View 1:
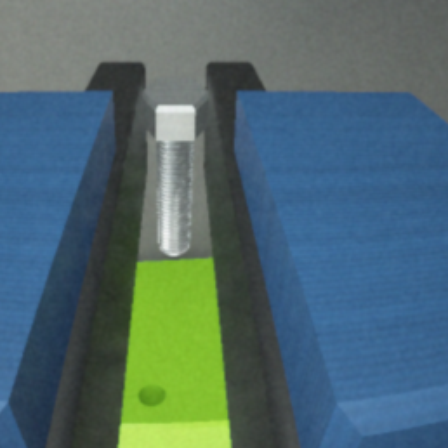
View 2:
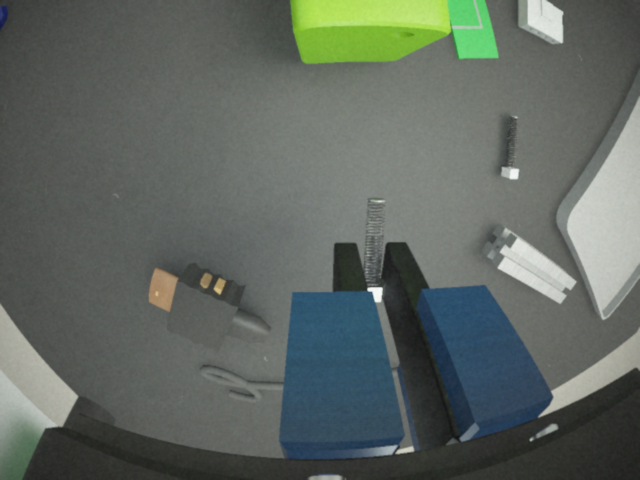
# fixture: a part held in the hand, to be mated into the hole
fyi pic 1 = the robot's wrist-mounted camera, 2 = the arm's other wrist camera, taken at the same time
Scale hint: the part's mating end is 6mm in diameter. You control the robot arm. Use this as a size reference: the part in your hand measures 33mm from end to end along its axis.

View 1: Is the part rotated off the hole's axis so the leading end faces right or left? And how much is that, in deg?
left, 3 degrees

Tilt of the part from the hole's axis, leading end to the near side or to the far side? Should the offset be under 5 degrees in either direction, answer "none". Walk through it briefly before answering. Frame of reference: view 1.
If it were straight, the part would be seen about 51° from end-on
It's seen about 41° from end-on
Its tail end leans 51 - 41 = 10° to the near side, so its leading end points to the far side
Answer: far side
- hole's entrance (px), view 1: (152,395)
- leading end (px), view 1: (174,243)
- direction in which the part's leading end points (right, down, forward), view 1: [-0.01, 0.83, 0.55]
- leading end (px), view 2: (376,198)
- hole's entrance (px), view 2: (401,34)
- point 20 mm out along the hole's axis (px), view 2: (406,102)
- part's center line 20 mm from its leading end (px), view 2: (372,260)
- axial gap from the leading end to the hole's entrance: 48.7 mm
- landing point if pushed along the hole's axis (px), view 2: (368,34)
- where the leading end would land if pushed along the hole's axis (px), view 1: (188,389)
